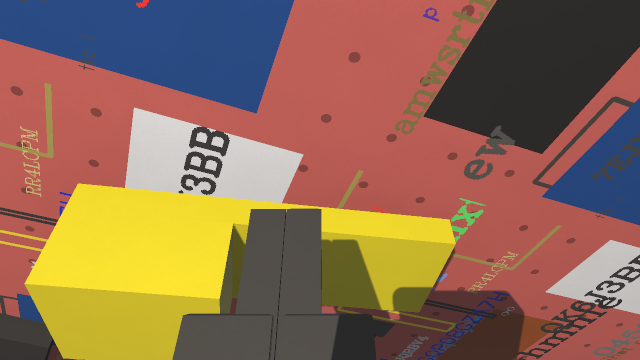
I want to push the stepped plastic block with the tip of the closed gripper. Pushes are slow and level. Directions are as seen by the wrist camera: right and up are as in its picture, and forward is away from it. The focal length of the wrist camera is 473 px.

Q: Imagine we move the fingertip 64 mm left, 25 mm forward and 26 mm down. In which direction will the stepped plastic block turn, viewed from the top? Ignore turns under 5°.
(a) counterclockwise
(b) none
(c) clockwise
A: a

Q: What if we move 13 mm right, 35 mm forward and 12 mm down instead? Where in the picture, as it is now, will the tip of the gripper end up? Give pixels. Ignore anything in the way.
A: (331, 254)

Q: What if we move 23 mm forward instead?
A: (293, 224)
